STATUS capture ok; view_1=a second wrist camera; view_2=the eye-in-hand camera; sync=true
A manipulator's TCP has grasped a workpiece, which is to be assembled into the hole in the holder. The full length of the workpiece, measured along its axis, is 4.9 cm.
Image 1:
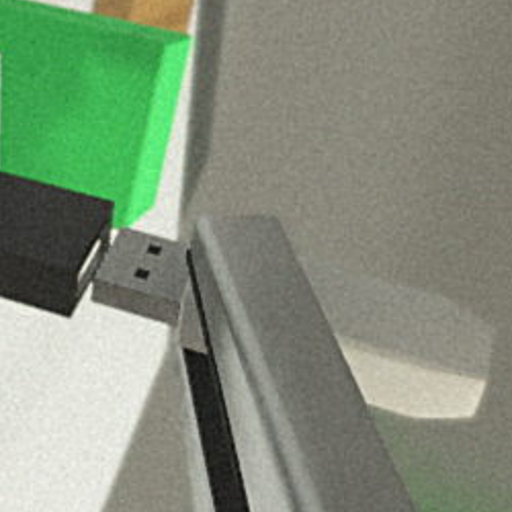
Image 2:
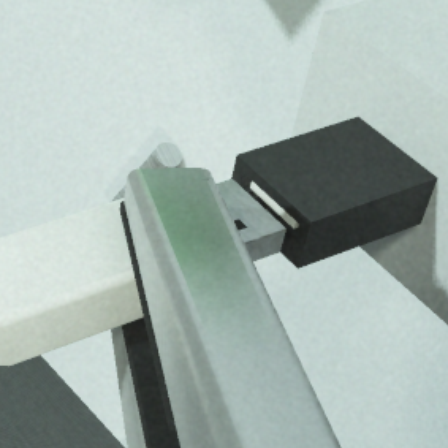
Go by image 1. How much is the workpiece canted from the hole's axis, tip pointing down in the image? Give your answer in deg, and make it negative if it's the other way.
0
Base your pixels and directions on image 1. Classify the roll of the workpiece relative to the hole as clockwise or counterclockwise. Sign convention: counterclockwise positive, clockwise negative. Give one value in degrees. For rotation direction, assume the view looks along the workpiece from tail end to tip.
0
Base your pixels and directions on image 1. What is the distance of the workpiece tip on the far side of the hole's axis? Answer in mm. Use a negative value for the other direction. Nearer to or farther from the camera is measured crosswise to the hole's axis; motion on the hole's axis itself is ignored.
0.0
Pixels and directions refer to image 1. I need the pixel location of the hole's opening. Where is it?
[93, 259]
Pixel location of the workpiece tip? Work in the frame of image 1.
[105, 262]
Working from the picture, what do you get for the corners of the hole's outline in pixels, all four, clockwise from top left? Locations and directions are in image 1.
[109, 219], [107, 246], [76, 301], [78, 273]
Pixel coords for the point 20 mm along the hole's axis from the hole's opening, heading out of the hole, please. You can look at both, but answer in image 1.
[239, 300]
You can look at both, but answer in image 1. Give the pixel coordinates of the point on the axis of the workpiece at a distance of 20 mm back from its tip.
[252, 305]
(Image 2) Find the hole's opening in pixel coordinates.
[266, 210]
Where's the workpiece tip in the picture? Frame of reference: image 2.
[256, 214]
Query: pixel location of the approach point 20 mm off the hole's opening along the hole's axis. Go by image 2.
[146, 251]
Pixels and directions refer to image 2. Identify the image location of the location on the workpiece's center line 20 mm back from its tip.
[135, 255]
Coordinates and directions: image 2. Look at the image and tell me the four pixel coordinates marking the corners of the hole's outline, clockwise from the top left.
[242, 171], [299, 224], [291, 250], [236, 198]
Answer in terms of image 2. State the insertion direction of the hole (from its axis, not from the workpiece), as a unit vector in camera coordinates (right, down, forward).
[0.90, -0.26, 0.34]
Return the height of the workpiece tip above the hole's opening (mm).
1.8 mm
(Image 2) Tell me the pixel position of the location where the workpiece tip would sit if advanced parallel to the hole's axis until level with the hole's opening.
[266, 210]
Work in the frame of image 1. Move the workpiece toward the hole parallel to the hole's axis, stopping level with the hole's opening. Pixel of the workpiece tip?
[93, 259]
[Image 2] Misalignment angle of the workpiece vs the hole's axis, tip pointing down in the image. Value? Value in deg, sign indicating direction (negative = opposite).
0
